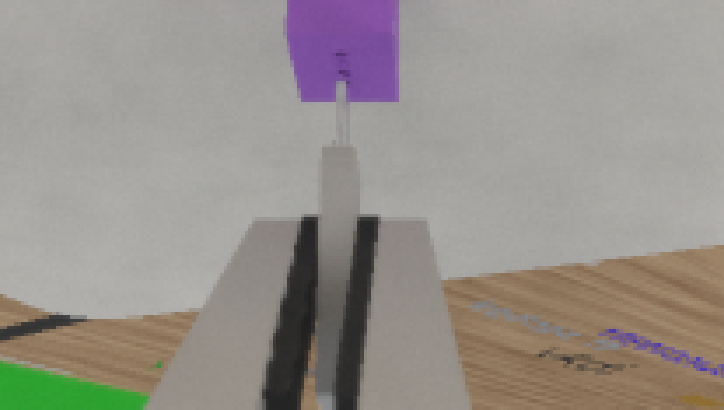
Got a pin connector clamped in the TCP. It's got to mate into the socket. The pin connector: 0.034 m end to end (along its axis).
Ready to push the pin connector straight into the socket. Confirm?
Yes. It's lined up and straight, so guide it straight in.
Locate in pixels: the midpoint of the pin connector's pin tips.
[343, 96]
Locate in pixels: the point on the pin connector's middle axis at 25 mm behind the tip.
[338, 322]
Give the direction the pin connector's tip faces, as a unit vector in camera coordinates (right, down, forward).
[0.00, -0.95, 0.31]
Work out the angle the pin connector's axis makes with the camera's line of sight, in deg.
68°
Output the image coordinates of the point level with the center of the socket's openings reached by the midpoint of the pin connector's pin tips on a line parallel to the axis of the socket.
[344, 69]
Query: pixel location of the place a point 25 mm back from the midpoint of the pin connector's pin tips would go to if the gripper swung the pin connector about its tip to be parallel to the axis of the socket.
[338, 322]
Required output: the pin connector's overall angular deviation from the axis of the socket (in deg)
0°
